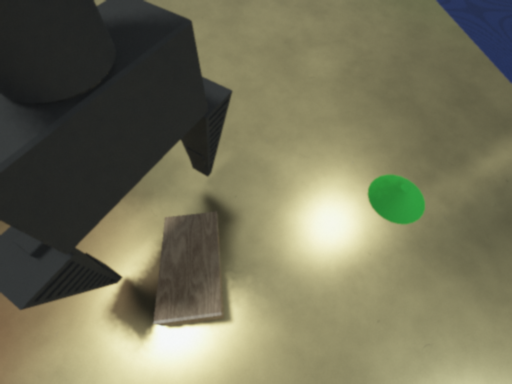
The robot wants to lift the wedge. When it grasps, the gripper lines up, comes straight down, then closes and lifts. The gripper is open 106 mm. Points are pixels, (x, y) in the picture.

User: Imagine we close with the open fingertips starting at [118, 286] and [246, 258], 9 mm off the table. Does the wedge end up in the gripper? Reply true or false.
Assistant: true
